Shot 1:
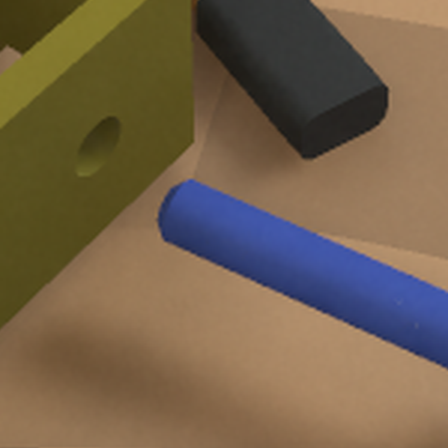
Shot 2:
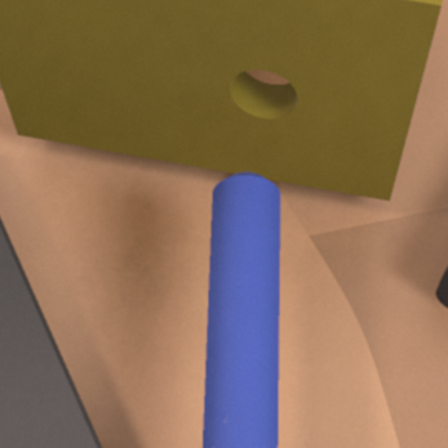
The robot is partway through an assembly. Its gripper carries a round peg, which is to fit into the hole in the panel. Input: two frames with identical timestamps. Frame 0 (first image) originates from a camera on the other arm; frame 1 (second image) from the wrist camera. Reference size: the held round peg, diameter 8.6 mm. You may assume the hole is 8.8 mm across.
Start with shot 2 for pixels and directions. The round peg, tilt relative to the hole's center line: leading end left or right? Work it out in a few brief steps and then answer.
Leading end at (246, 185)
30 mm back along its center line: (241, 409)
If it were straight, that would be at (196, 403)
The difference has a component of 45.3 px right
At about 8.73 px/mm, that's 45.3 / 8.73 = 5.2 mm
Its rear end leans asin(5.2 / 30) = 10° that way, so its leading end points left
=> Left

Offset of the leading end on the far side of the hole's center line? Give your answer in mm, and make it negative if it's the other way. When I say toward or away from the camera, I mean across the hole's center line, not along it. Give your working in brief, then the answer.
Shot 2: leading end at (246, 185), hole at (263, 95)
Shot 1: leading end at (168, 205), hole at (98, 146)
Let g be the gap along the axis, d the offset away from shot 2's camera, and s the offset to the right in shot 2
s ≈ 0.5 mm
In shot 2 it looks 10.9 mm out along the axis: 0.77 g + 0.64 d = 10.9
In shot 1 it looks 1.5 mm across the axis (down is positive): 0.6 d - 0.8 s = 1.5
Solving: g = 11.5 mm, d = 3.2 mm
=> 3.2
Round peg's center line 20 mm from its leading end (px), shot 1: (308, 268)
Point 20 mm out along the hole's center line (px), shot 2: (232, 228)
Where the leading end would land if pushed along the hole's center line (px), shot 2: (263, 112)
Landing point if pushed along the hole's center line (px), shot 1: (100, 161)

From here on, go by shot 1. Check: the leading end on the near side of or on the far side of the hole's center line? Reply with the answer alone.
Far side

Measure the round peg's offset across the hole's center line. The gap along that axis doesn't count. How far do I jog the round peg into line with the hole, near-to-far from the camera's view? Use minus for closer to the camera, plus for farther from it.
-2.9 mm
